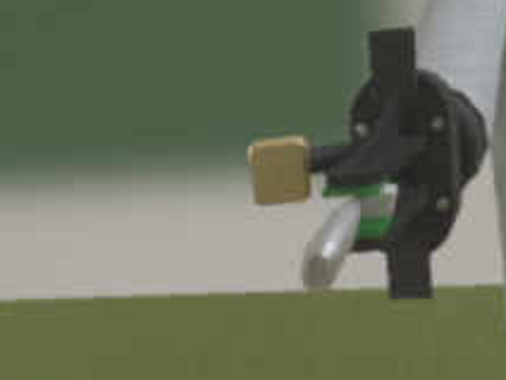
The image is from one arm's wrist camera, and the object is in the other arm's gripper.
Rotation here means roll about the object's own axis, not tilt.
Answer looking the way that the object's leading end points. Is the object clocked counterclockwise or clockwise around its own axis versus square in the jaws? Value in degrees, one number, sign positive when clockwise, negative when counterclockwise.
-15.7
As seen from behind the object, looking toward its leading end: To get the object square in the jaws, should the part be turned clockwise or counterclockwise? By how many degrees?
clockwise, 15.7 degrees
